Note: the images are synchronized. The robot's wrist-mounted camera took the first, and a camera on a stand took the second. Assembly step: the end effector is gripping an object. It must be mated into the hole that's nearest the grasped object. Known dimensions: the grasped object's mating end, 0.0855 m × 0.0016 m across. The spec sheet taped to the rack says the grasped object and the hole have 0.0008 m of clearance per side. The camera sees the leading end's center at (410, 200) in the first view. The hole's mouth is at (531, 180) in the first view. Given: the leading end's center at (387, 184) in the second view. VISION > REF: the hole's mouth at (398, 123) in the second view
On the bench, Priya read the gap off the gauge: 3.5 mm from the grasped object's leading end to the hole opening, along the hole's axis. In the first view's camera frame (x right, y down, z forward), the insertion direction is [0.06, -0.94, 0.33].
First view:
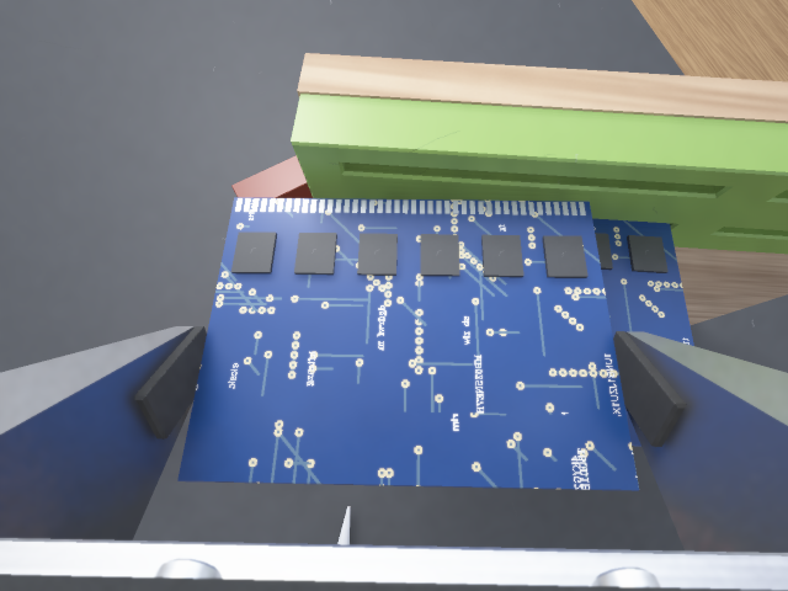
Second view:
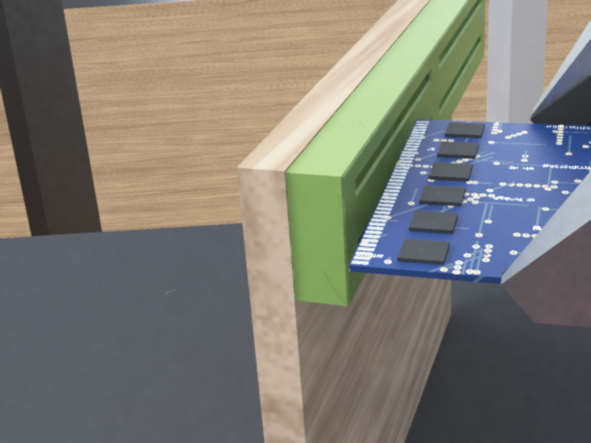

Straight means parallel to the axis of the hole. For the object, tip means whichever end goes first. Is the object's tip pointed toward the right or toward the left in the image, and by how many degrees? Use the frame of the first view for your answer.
Toward the left, 3°

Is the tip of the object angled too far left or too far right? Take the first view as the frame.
Too far left

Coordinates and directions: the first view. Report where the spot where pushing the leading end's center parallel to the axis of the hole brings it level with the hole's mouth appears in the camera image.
(411, 188)

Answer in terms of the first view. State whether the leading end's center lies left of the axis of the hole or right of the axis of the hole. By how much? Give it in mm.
28.0 mm left

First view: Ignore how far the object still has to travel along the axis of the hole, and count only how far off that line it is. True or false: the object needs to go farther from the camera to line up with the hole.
False

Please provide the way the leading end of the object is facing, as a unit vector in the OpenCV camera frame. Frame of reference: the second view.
[-0.96, -0.07, 0.28]

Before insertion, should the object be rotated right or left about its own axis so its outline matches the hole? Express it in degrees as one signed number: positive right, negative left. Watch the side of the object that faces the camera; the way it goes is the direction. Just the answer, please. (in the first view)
1

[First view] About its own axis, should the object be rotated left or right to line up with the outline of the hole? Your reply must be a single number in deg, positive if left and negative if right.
-1

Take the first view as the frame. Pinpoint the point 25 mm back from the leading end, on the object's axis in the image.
(409, 298)

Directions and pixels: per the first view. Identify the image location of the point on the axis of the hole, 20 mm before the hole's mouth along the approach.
(536, 259)

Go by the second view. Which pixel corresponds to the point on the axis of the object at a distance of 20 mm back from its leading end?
(467, 188)

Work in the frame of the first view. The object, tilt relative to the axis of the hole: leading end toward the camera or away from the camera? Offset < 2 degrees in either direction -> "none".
none

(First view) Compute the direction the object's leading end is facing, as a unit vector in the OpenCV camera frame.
[0.02, -0.95, 0.32]

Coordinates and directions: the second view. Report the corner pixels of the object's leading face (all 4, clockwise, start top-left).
(415, 121), (415, 127), (351, 266), (350, 260)

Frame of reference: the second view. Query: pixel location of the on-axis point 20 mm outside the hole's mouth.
(471, 127)

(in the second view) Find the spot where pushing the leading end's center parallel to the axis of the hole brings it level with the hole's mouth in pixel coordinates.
(374, 183)

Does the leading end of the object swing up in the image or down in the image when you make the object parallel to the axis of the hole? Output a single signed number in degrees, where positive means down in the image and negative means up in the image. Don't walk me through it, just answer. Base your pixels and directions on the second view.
-1
